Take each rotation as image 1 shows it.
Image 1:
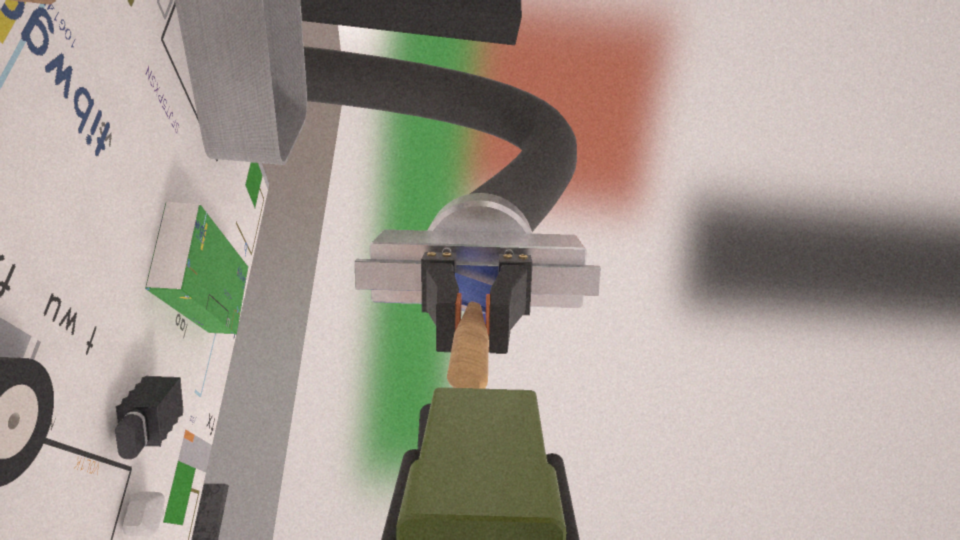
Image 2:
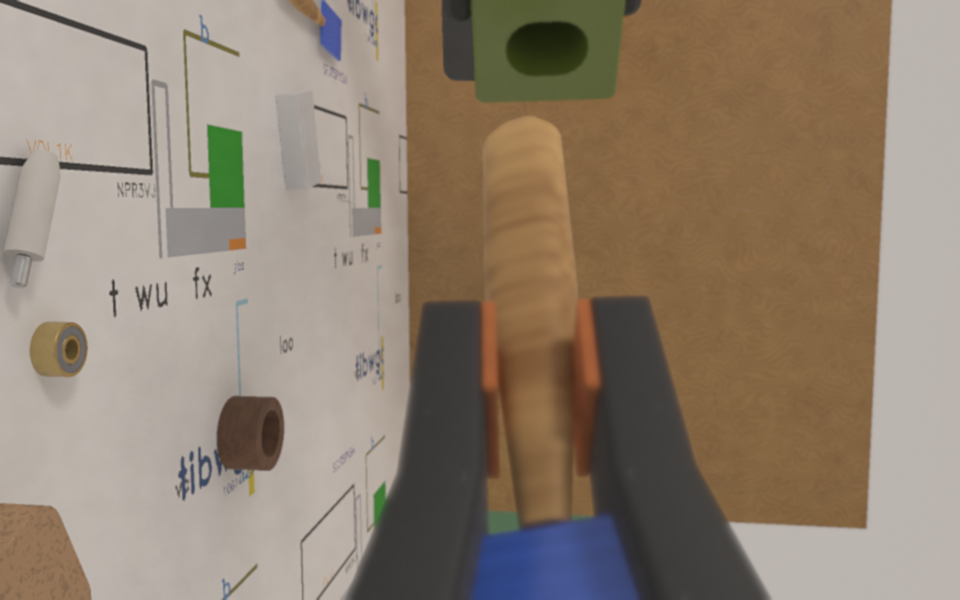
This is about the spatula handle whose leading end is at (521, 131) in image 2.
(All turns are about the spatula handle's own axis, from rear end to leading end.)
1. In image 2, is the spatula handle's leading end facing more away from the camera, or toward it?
away

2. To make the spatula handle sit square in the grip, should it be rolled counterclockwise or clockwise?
counterclockwise

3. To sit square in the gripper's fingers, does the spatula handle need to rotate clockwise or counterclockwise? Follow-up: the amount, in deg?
17.8° counterclockwise
